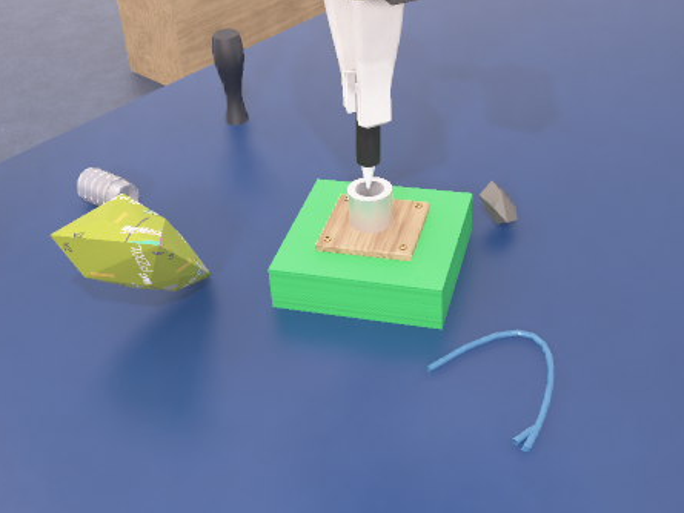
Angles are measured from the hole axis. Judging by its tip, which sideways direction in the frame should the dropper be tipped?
Right

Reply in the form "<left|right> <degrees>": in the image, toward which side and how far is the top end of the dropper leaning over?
right 2.5
